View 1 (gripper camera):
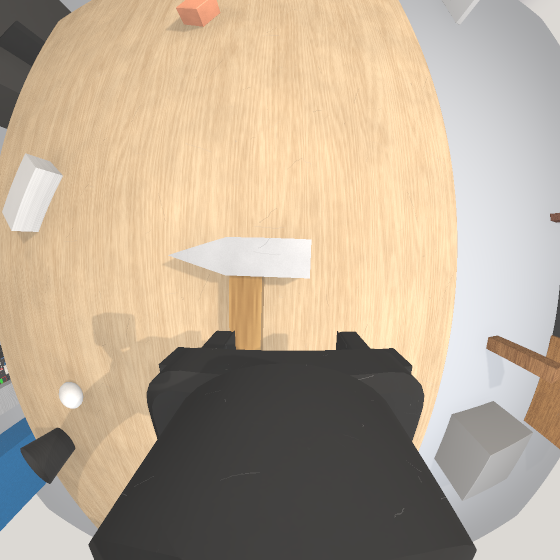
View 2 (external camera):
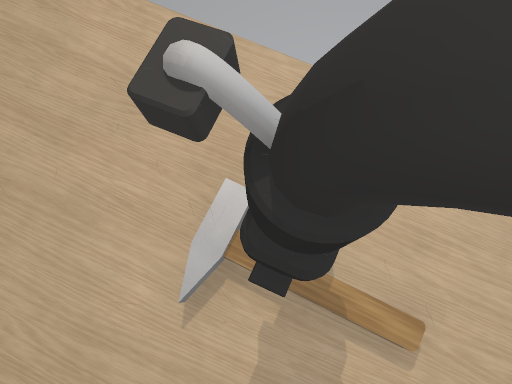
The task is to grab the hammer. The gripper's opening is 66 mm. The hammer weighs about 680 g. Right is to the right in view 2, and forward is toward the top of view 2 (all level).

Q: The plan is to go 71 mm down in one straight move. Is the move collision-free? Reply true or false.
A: false
